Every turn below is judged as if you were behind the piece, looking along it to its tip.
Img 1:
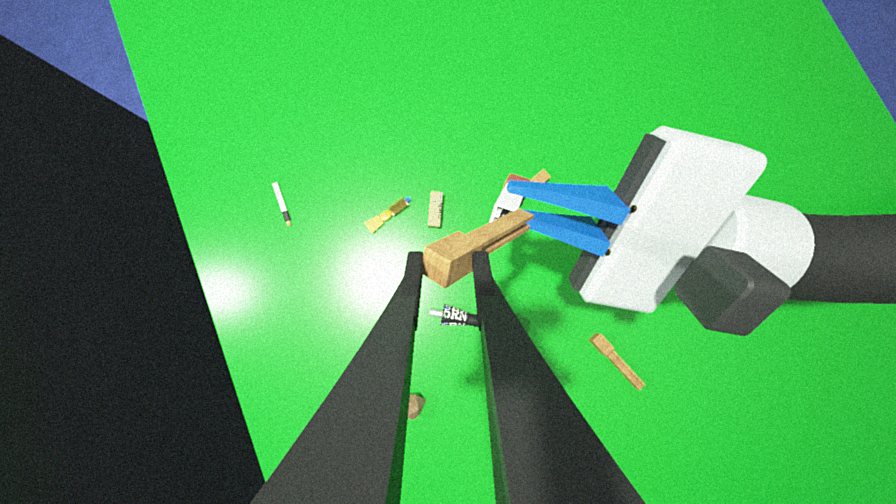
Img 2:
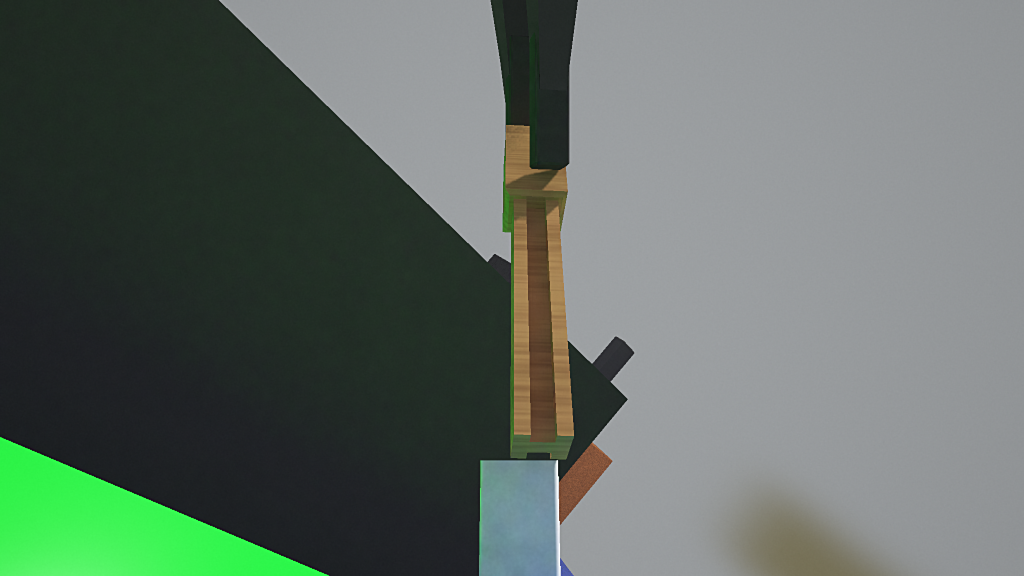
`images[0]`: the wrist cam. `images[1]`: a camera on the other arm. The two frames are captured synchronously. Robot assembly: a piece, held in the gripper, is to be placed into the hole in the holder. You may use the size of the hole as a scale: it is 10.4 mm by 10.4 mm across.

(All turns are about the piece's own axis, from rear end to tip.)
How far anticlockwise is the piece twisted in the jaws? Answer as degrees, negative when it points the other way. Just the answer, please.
-12
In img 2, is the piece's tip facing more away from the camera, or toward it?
Toward
